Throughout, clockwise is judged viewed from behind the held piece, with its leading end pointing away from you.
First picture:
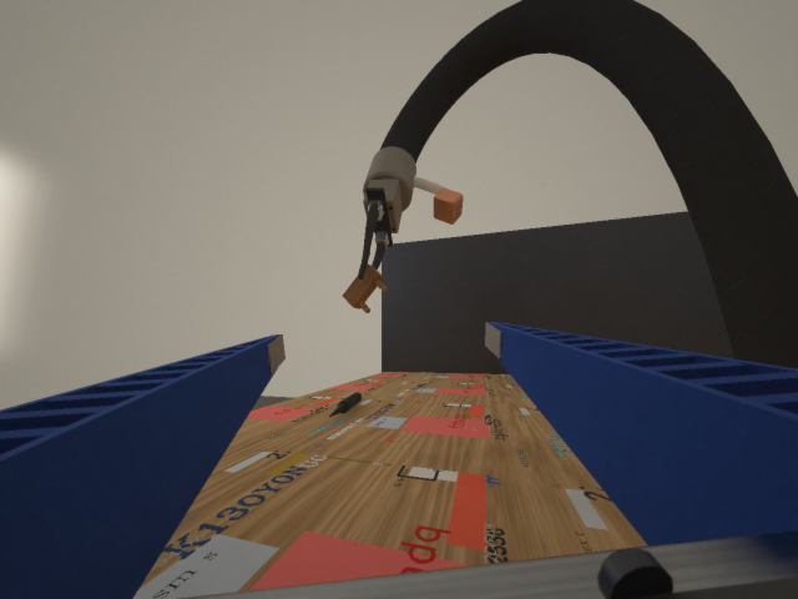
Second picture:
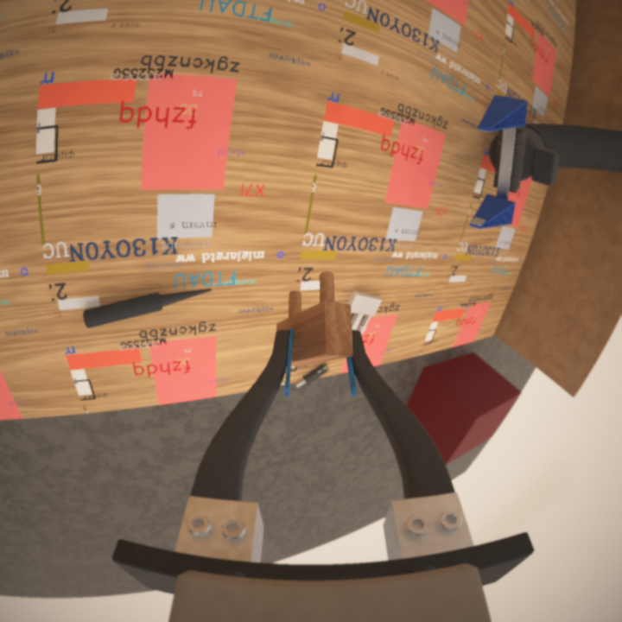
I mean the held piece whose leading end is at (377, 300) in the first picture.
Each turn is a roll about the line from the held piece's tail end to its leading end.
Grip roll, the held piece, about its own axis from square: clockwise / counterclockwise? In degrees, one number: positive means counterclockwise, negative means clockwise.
-30

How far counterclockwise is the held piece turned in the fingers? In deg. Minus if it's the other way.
-30
